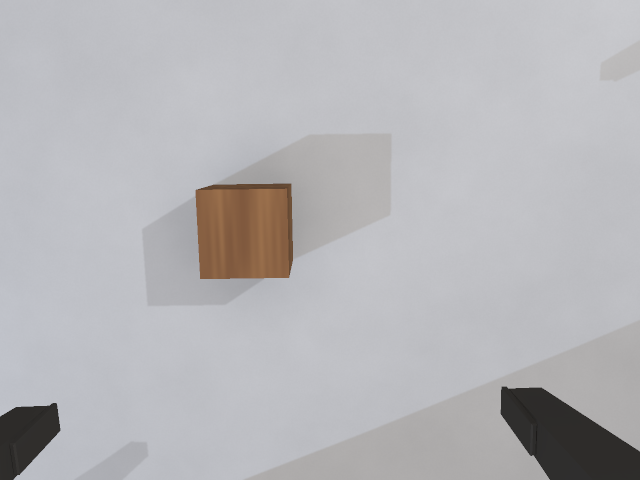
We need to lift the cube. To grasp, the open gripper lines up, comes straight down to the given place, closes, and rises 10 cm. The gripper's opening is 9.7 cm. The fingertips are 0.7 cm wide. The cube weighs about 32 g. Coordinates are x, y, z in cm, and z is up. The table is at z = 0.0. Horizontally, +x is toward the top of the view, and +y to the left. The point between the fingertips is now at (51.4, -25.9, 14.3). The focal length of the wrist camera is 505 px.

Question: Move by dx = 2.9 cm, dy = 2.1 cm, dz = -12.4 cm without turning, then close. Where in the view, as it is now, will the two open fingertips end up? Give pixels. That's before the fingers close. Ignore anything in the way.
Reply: (144, 216) and (359, 208)

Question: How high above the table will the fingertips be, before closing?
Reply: 1.9 cm

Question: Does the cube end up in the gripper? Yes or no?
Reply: Yes

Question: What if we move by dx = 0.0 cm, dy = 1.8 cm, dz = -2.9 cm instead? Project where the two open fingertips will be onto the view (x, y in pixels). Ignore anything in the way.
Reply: (47, 363) and (398, 350)

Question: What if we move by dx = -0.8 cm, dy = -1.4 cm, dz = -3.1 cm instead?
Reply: (165, 386) and (508, 374)
